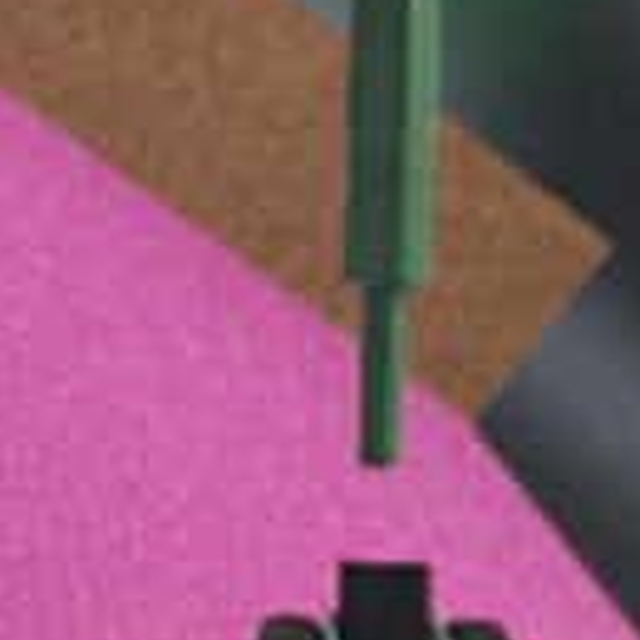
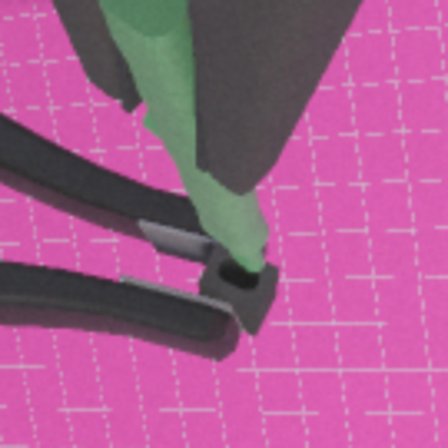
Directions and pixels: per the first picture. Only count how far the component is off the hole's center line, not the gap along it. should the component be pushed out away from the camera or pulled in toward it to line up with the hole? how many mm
pulled in toward the camera, 1.0 mm
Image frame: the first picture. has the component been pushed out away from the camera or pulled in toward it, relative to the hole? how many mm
pushed out away from the camera, 1.0 mm
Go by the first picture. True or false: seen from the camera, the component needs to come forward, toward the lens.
True
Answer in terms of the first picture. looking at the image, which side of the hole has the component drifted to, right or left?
left
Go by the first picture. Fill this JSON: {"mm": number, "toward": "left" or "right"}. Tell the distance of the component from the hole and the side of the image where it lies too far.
{"mm": 1.2, "toward": "left"}
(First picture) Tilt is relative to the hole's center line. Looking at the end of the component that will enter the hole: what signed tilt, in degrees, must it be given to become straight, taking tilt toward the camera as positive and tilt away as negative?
8°
